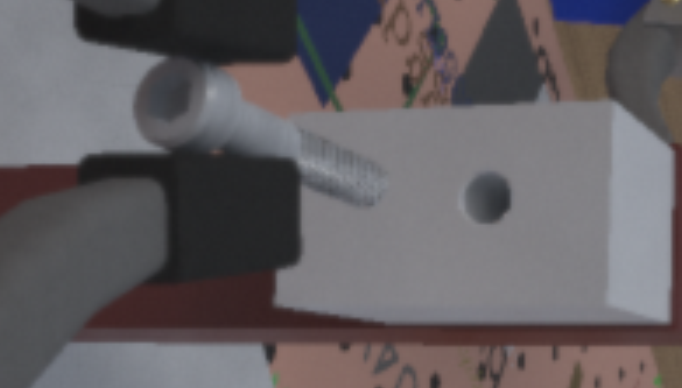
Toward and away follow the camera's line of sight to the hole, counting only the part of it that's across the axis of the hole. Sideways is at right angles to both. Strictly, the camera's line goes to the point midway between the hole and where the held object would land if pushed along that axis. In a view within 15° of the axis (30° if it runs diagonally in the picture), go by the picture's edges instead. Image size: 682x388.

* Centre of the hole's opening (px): [485, 198]
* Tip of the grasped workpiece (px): [367, 186]
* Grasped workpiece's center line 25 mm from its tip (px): [204, 113]
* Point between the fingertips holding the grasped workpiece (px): [254, 111]
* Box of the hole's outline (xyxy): [461, 173, 509, 223]
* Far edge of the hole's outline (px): [464, 189]
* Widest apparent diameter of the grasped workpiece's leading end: 48 px
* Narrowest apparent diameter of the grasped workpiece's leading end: 40 px
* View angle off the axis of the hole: 25 degrees
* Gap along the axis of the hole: 20.3 mm
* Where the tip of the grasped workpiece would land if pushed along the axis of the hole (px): [452, 217]
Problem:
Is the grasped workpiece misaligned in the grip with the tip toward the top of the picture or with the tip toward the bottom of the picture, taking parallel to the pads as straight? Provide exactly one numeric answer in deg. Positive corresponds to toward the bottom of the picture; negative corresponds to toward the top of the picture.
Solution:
14
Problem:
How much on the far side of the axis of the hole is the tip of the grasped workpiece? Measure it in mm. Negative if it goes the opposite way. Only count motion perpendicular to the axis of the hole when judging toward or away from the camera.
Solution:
3.0
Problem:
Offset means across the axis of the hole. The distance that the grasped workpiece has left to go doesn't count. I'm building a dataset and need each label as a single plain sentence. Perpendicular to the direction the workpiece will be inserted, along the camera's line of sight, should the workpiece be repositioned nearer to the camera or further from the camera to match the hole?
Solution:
It should be repositioned nearer to the camera.
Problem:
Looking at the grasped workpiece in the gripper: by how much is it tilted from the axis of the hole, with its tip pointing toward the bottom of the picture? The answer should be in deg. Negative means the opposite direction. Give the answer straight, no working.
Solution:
2
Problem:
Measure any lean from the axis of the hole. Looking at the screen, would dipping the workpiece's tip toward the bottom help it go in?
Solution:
No
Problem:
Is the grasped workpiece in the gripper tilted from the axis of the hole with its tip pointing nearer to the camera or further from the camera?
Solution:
Nearer
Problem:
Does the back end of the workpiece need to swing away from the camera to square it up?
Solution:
No
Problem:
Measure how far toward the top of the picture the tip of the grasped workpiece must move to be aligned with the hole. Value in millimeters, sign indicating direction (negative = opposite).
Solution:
3.5
